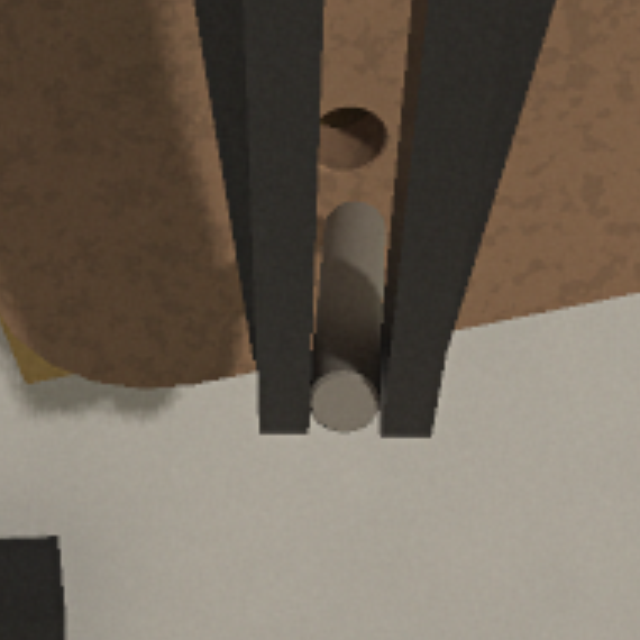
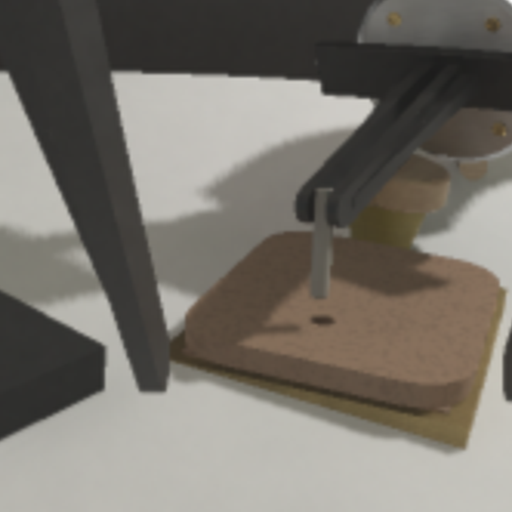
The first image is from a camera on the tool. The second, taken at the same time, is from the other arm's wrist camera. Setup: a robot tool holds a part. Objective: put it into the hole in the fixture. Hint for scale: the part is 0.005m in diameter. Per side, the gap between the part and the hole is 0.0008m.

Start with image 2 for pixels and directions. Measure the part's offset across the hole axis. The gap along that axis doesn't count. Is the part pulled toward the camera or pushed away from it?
pulled

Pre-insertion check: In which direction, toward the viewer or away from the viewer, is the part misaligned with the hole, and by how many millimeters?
Toward the viewer, 3 mm

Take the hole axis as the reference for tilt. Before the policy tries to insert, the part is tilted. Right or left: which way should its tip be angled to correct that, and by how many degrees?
Left, 2 degrees

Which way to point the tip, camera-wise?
Away from the camera.

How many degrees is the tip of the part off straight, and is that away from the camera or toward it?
15°, toward the camera

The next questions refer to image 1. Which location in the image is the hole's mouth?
(346, 141)

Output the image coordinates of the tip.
(354, 227)

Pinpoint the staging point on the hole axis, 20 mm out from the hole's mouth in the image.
(374, 294)

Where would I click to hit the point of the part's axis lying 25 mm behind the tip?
(345, 380)

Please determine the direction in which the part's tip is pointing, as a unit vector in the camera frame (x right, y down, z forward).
[0.13, -0.52, 0.85]

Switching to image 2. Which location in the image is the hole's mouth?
(322, 319)

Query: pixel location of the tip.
(318, 297)

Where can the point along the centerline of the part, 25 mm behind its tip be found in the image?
(324, 201)

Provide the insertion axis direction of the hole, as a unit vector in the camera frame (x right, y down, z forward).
[-0.05, 0.87, 0.48]

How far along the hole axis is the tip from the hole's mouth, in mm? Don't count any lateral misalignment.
8 mm

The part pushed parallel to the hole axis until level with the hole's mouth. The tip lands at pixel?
(316, 323)

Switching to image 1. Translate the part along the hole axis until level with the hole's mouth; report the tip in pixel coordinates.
(345, 172)

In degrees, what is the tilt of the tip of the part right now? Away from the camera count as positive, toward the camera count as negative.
+14°
